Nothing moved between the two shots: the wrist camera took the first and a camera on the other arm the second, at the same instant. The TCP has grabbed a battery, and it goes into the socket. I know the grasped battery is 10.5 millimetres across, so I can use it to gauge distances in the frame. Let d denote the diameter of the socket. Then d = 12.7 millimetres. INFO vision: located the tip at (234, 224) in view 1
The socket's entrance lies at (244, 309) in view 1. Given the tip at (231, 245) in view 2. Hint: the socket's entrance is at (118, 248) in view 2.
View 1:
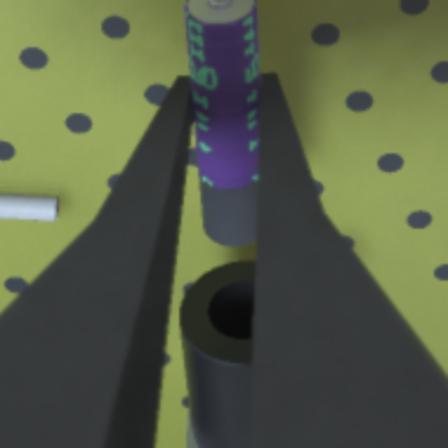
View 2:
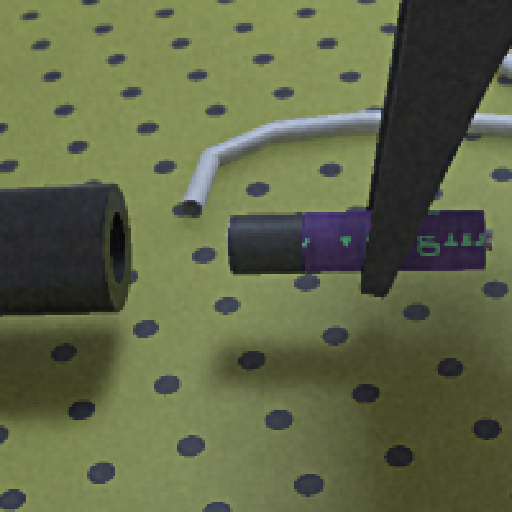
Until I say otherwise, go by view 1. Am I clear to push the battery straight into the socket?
Yes. It's lined up and straight, so push it straight in.
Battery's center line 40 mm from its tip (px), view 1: (221, 26)
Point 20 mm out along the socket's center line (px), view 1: (238, 226)
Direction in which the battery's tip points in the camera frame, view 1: [0.03, 0.85, 0.52]
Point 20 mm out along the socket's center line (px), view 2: (230, 244)
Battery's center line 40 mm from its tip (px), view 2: (462, 240)
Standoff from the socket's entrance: 19.9 mm
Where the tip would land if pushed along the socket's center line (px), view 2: (119, 248)
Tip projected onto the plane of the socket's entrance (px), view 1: (240, 306)
